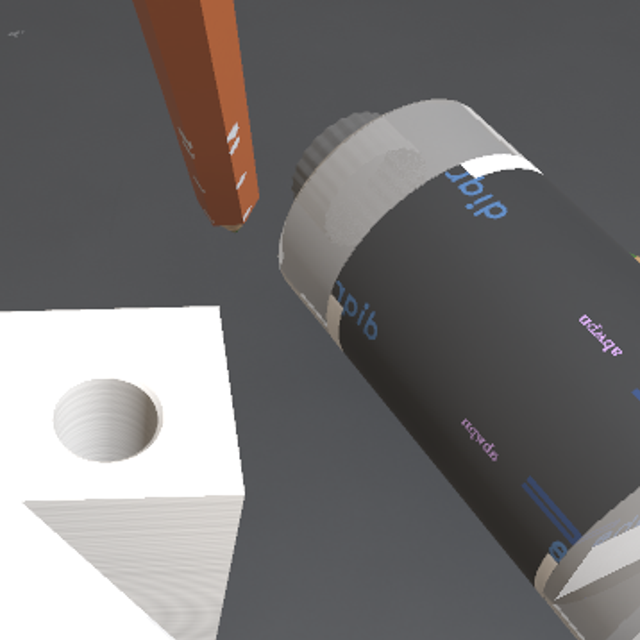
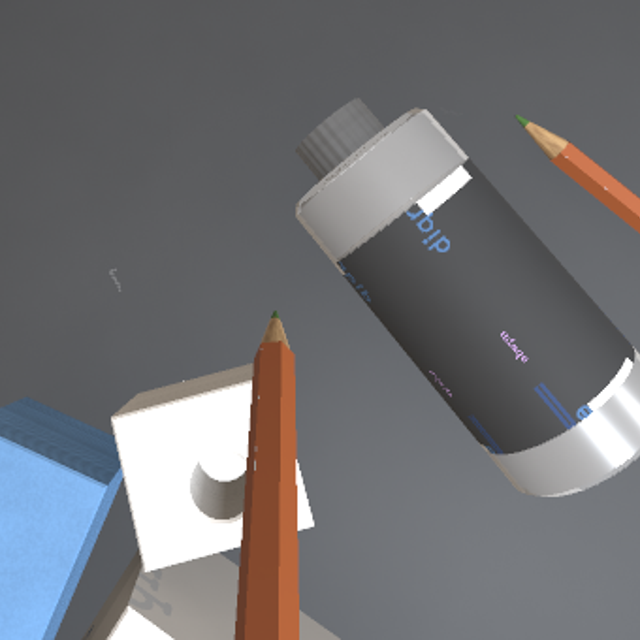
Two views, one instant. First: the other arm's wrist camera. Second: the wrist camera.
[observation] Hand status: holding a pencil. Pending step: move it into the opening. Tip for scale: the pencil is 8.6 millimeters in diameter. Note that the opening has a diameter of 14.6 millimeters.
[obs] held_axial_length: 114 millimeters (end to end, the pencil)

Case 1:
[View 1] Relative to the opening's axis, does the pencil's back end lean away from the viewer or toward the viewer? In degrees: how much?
Toward, 33°
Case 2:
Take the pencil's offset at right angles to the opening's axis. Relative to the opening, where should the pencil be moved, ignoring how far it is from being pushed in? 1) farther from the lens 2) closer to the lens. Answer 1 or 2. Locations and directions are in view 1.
2
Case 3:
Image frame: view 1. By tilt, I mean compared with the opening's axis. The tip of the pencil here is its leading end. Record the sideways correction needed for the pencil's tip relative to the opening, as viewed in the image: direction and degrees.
Left, 8°
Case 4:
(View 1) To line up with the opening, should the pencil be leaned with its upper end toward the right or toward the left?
Its upper end should be leaned toward the right.
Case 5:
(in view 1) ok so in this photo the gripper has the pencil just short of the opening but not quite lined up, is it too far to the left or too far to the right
too far to the right
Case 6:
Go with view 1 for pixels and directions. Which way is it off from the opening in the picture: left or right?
Right
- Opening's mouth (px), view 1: x=105, y=415
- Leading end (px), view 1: x=235, y=230
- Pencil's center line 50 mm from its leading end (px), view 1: x=207, y=108
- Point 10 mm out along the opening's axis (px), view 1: x=105, y=367
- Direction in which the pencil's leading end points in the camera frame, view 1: [0.19, 0.06, 0.98]
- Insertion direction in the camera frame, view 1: [0.00, 0.58, 0.81]
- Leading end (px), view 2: x=275, y=312
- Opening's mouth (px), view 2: x=221, y=486
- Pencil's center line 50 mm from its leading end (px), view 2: x=270, y=484
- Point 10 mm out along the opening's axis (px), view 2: x=221, y=498
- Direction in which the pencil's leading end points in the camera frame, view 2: [0.08, -0.40, 0.91]
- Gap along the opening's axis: 1.9 mm
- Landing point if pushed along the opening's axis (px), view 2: x=274, y=312
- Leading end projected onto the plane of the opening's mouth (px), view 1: x=234, y=239
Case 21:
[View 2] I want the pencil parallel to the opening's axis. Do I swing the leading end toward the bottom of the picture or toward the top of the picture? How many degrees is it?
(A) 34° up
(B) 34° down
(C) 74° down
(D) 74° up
B
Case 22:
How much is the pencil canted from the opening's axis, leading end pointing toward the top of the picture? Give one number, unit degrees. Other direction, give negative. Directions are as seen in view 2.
34
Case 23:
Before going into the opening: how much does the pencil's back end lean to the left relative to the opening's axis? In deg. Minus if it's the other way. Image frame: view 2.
4
